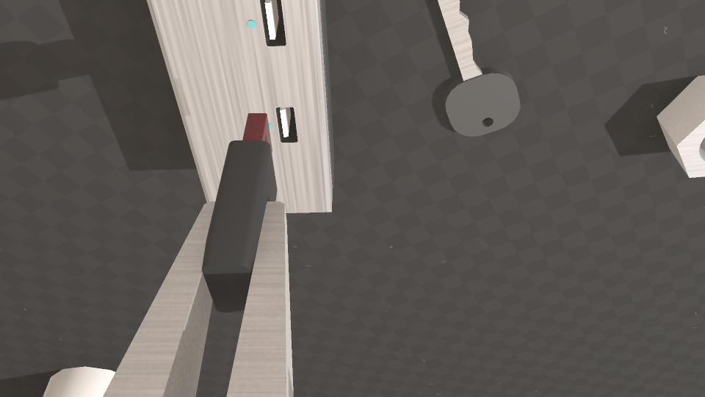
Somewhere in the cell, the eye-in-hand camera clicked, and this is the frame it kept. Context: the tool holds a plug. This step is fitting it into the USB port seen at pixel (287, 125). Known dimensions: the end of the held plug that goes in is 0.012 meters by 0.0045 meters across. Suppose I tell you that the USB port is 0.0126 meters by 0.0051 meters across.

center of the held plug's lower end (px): [260, 132]
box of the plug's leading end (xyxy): [247, 112, 272, 150]
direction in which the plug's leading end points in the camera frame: [0.01, -0.74, 0.67]
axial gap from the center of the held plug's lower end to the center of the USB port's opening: 2.1 cm
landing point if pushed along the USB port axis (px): [269, 83]
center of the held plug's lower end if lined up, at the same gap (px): [281, 174]
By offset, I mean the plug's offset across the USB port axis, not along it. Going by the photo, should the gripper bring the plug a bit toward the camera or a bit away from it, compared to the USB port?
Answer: A bit away from the camera, 13 mm.
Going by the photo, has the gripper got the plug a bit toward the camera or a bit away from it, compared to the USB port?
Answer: A bit toward the camera, 13 mm.
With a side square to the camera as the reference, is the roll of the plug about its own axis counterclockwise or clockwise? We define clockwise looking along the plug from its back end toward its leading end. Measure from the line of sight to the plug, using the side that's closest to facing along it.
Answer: counterclockwise
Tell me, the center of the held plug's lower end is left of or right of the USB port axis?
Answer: left
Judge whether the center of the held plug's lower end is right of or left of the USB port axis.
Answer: left
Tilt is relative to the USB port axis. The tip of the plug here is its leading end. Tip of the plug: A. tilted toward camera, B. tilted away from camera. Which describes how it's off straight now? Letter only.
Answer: A
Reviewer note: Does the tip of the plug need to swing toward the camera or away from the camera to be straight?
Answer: The tip needs to swing 3° away from the camera.
